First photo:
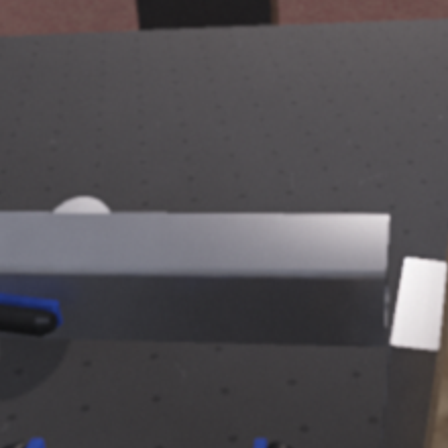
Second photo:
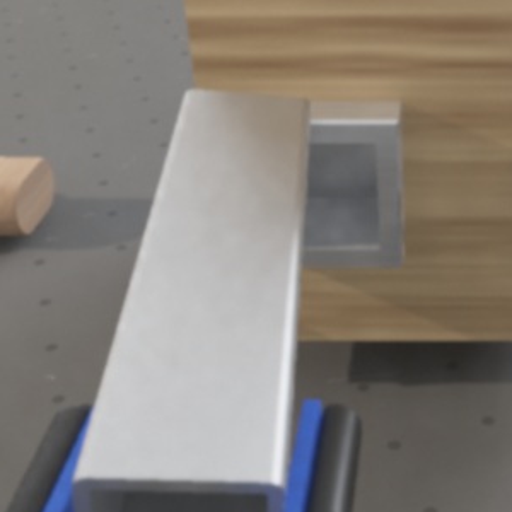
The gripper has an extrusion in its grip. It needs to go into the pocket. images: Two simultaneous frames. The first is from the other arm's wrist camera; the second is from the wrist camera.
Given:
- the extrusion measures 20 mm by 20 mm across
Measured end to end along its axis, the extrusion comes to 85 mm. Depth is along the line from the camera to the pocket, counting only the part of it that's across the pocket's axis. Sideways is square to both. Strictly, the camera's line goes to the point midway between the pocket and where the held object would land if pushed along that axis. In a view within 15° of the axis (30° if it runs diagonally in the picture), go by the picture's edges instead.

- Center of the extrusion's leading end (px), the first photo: [387, 281]
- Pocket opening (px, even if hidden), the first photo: [391, 355]
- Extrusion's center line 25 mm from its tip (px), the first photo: [266, 279]
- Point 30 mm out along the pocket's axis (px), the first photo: [246, 337]
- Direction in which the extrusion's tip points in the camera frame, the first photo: [1.00, 0.02, -0.10]
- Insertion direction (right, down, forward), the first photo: [0.98, 0.12, -0.12]
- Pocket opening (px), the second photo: [317, 198]
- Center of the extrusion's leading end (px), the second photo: [247, 148]
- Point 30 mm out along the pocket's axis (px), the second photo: [294, 291]
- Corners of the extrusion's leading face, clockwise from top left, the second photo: [184, 88], [311, 97], [306, 203], [186, 196]
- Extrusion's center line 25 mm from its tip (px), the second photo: [234, 230]
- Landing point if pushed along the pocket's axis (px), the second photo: [250, 141]
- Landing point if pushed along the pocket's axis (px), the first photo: [401, 282]
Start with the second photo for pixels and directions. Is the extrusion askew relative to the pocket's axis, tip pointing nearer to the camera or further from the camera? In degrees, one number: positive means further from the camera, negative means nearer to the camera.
-2
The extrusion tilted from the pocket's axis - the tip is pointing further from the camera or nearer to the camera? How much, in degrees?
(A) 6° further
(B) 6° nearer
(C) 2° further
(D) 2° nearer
D
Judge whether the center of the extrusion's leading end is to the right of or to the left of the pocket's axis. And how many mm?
13.6 mm left
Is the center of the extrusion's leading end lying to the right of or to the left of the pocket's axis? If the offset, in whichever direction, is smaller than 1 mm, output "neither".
Left
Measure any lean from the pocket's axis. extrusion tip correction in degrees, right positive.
6
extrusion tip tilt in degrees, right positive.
-6
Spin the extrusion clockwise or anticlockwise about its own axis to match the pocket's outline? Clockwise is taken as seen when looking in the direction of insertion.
Anticlockwise
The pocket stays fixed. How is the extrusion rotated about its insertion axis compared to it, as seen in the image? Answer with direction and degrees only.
clockwise 7 degrees
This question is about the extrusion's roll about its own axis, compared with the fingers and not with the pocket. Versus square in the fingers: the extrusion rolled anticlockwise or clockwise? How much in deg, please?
7° clockwise
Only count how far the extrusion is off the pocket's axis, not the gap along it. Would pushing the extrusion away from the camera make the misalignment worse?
No
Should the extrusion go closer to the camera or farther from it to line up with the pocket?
Farther
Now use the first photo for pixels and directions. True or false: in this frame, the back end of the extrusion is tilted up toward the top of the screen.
False
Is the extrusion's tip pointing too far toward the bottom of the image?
No
